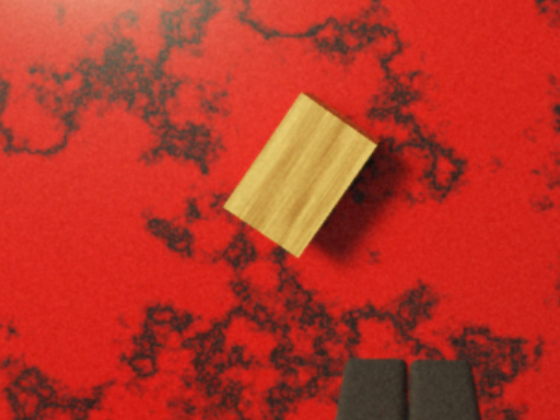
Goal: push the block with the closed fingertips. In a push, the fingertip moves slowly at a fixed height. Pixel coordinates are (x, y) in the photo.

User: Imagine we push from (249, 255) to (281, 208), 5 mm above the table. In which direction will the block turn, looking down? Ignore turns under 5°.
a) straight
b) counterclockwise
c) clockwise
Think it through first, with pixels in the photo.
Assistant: In the photo, it goes mostly up.
The center of mass is at (304, 172). Projected to the push's height, it's at (308, 169).
The push's line passes through the center of mass.
Pushing up, through the center of mass, slides it with almost no turn.
Answer: a
